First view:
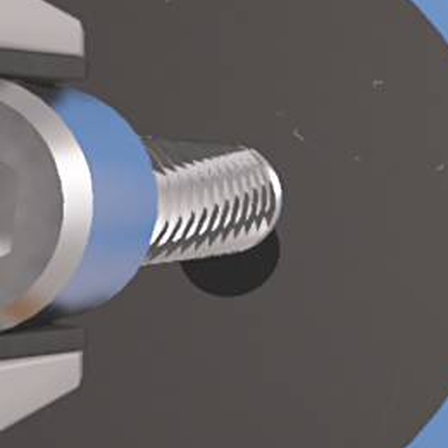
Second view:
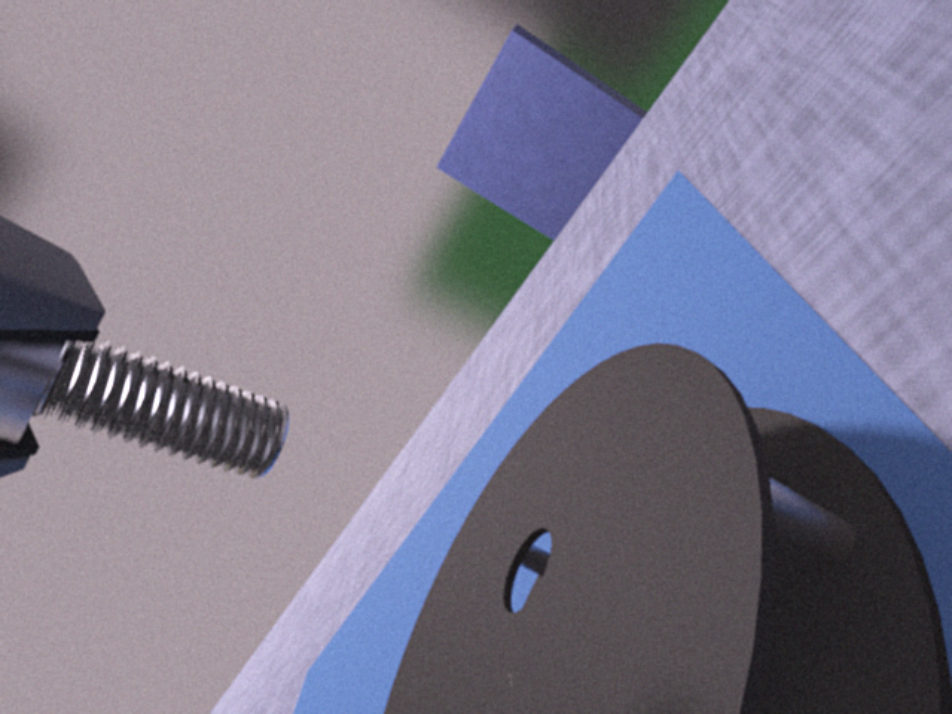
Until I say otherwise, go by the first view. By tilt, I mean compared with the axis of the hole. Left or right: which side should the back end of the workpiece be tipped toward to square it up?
Right
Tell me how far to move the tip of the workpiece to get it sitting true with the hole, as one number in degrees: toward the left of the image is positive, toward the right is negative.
21°
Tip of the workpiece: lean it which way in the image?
Left
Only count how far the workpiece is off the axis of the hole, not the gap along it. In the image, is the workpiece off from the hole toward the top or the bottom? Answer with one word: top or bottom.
top
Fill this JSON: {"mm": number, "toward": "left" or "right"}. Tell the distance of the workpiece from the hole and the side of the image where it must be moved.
{"mm": 4.2, "toward": "left"}
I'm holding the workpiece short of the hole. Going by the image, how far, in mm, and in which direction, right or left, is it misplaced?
4.2 mm, right
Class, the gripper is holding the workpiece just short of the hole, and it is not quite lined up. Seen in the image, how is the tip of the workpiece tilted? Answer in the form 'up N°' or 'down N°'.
up 6°
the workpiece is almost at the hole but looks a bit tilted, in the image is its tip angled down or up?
its tip is angled up.
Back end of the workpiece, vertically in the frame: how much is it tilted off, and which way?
6°, down
